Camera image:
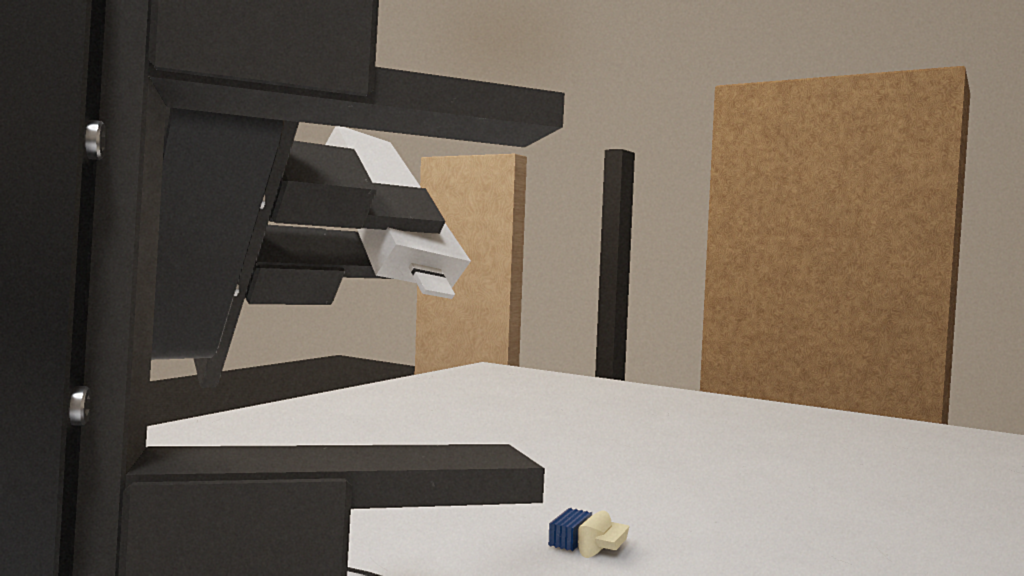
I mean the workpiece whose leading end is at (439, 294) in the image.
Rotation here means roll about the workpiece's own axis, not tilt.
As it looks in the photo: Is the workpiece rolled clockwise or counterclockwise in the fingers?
Clockwise
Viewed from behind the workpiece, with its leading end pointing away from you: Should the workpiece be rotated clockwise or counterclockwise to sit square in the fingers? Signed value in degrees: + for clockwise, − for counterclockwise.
10
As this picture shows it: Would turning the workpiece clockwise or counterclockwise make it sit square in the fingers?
Counterclockwise
